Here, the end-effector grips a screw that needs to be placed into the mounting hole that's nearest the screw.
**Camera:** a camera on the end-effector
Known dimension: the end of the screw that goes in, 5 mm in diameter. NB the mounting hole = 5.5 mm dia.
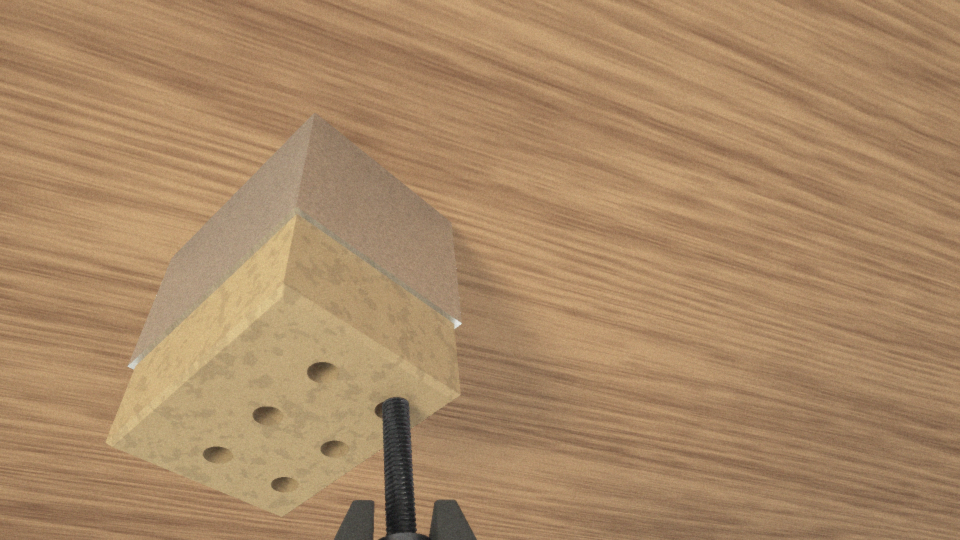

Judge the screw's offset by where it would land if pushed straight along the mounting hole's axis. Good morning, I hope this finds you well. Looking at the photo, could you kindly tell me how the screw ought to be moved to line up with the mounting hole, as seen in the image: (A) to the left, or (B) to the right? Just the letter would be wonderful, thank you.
A
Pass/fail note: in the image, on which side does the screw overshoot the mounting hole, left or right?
Right
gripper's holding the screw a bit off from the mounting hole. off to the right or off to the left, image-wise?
to the right
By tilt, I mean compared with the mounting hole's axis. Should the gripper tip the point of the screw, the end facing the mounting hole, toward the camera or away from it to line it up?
Away from it
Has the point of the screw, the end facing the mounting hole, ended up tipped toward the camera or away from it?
Toward the camera
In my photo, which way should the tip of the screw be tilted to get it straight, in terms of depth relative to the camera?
Away from the camera
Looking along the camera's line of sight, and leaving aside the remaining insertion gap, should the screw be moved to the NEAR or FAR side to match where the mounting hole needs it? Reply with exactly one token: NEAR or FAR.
FAR
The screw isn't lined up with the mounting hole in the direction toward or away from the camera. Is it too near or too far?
Too near
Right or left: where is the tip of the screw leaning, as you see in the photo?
left
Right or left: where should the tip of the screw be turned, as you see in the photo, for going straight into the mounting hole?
right
